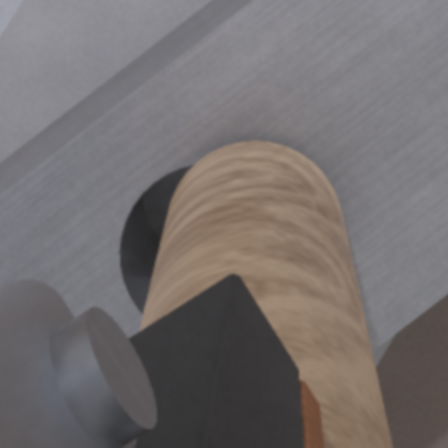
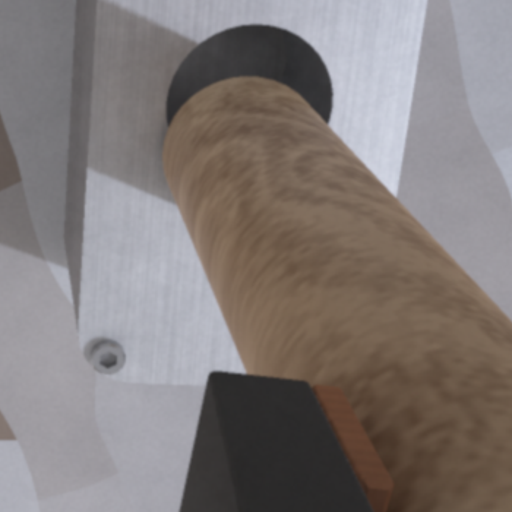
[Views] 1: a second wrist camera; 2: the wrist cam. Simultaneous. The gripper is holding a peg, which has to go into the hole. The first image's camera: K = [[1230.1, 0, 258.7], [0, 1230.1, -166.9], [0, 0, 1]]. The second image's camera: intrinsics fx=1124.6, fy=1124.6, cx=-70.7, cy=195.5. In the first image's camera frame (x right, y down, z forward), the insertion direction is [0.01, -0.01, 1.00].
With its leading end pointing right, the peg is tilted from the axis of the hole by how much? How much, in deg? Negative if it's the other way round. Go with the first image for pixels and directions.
-1

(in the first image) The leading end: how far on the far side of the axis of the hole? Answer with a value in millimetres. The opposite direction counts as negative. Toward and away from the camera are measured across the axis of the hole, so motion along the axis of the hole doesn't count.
-4.8

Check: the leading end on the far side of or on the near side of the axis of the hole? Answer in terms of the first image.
Near side

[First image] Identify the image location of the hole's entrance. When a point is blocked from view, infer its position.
(210, 254)

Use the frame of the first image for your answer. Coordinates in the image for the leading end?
(255, 229)

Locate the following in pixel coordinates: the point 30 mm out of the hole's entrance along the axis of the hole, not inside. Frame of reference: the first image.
(198, 339)

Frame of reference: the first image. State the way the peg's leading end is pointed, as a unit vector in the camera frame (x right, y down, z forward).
[0.00, 0.00, 1.00]

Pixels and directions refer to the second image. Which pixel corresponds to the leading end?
(241, 152)

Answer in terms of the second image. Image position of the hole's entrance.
(248, 105)

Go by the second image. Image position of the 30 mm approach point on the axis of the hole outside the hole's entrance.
(294, 162)

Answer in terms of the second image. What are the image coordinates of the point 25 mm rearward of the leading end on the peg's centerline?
(276, 207)

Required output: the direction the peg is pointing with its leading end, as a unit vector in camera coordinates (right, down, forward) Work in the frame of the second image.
[0.06, -0.35, 0.93]

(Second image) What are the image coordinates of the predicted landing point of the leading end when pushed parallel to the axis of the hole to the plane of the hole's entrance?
(240, 150)

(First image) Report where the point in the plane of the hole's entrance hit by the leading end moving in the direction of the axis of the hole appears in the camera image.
(255, 226)

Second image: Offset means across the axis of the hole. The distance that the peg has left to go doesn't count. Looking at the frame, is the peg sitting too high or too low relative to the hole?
Too low
